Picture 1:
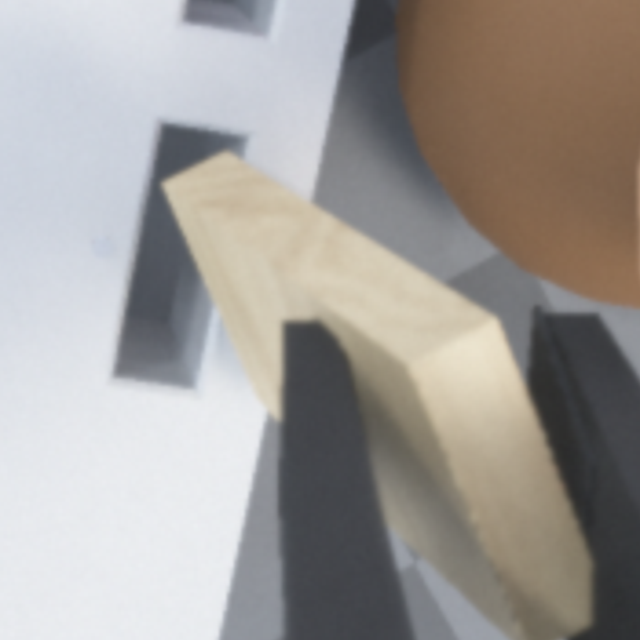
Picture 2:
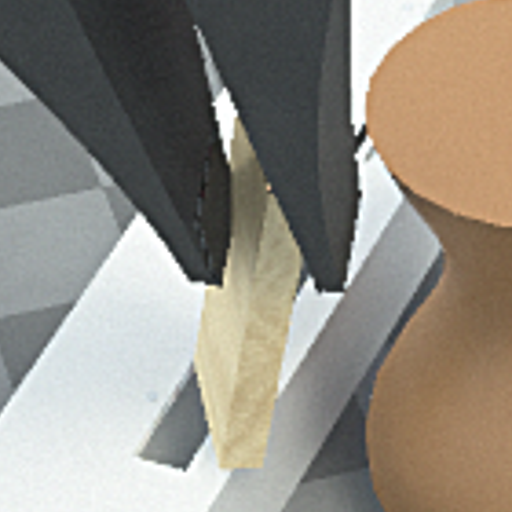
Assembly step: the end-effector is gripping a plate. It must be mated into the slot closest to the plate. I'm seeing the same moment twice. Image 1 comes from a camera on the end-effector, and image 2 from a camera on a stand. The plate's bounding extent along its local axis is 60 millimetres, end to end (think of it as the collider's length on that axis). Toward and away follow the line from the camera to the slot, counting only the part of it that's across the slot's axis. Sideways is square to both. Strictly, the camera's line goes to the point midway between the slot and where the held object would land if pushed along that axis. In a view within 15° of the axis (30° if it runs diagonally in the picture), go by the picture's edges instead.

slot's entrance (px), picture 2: (194, 408)
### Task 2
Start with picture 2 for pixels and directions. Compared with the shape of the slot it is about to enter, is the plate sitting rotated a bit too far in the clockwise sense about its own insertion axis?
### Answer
No
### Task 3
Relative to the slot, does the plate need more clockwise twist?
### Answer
Yes.
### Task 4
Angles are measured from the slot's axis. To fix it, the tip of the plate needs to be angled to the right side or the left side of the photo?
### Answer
It needs to be angled to the right side.
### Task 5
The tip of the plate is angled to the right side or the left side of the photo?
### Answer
It is angled to the left side.
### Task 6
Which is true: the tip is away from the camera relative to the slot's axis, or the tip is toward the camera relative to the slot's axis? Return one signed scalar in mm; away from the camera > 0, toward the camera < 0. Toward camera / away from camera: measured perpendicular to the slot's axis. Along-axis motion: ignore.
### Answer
-3.0
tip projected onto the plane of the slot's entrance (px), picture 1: (239, 273)
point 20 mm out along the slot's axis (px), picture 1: (207, 318)
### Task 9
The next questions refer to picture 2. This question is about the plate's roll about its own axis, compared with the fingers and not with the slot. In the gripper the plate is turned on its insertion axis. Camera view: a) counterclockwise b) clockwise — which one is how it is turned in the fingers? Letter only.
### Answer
a
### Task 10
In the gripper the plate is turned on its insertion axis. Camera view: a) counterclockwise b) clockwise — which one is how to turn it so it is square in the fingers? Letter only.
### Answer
b
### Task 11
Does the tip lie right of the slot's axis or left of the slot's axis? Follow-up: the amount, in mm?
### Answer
5.1 mm right
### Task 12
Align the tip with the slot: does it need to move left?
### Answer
yes
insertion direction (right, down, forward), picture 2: [0.01, 0.69, 0.73]
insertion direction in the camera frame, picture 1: [-0.09, -0.18, 0.98]
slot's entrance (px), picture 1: (180, 259)
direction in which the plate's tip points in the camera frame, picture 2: [-0.16, 0.66, 0.74]
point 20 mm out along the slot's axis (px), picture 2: (188, 317)
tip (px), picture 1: (241, 277)
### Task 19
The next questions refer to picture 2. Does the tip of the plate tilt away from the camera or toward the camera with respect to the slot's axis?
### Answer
away
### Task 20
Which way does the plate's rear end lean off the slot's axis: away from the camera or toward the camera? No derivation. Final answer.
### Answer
toward
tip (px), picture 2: (227, 413)
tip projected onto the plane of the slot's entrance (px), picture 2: (227, 420)
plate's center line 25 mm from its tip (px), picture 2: (247, 303)
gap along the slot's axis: 1.4 mm
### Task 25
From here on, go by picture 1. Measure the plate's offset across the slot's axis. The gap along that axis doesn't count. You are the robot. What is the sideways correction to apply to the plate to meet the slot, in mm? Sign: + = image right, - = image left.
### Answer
-4.5 mm
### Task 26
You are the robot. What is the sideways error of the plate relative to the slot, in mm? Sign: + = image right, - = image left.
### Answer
+4.5 mm
